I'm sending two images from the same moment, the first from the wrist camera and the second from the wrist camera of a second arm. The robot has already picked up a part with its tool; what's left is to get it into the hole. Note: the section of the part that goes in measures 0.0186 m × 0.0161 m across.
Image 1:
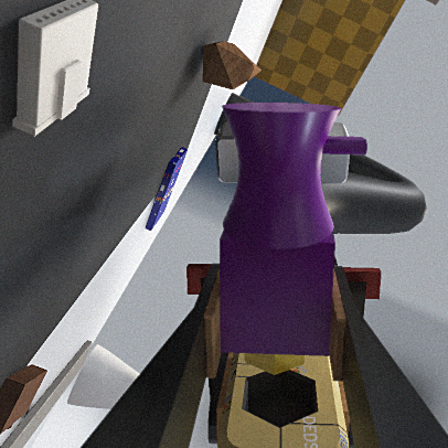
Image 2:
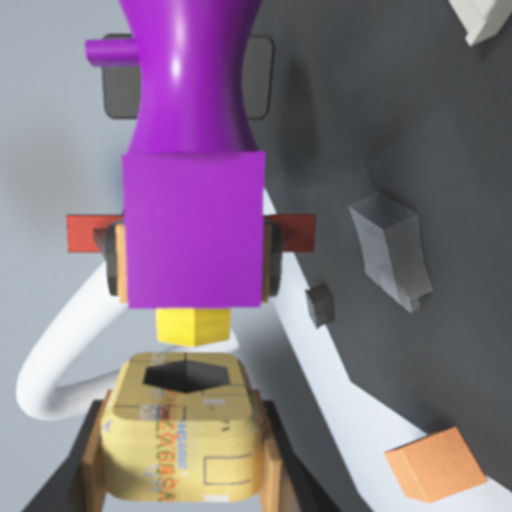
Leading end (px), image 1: [274, 353]
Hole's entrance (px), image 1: [280, 393]
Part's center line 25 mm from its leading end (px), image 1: [276, 271]
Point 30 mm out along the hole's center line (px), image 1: [282, 298]
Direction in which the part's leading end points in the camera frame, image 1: [-0.02, 0.97, 0.25]
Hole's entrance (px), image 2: [186, 375]
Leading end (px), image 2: [193, 335]
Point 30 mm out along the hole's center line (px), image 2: [186, 250]
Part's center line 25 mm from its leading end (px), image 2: [192, 225]
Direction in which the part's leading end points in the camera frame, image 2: [0.02, 0.97, 0.25]
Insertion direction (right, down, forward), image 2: [0.01, 0.97, 0.23]
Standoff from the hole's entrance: 0.011 m
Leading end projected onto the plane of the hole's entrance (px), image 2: [193, 379]
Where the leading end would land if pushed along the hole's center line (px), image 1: [274, 386]
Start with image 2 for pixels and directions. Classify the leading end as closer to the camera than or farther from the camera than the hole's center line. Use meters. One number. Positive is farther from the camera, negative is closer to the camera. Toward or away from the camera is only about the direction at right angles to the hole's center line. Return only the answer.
-0.003
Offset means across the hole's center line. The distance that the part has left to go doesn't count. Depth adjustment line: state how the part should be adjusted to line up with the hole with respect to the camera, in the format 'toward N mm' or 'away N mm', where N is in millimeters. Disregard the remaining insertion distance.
away 3 mm
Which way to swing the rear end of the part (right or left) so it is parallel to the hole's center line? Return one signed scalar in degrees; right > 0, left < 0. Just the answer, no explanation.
0
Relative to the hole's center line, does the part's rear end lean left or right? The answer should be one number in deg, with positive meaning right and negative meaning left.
0
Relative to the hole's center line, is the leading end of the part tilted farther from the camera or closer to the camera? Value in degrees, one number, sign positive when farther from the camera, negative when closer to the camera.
+1
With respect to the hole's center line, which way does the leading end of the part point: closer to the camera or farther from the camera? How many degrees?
1° farther
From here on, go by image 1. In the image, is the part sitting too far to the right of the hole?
No
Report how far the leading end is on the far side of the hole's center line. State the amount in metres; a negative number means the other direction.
+0.003
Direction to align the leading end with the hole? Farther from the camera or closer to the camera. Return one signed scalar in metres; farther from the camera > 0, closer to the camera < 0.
-0.003
